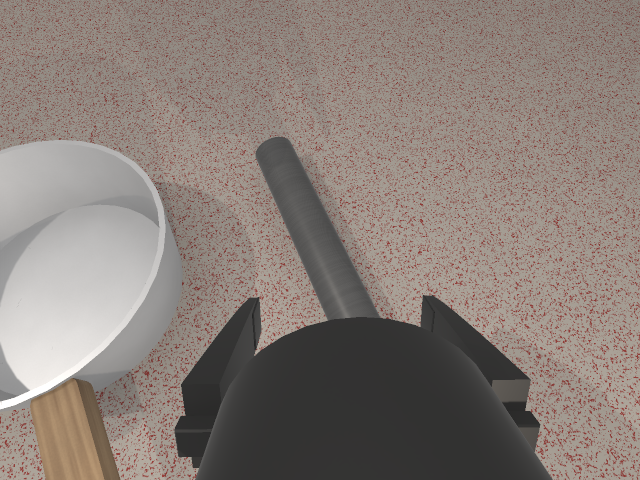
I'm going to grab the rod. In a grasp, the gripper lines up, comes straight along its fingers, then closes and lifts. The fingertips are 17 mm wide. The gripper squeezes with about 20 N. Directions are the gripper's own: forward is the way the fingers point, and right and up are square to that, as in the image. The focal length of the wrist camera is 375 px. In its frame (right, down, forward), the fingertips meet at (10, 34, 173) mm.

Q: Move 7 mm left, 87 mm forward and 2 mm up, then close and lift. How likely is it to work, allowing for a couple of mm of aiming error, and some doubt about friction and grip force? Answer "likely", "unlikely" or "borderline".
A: borderline
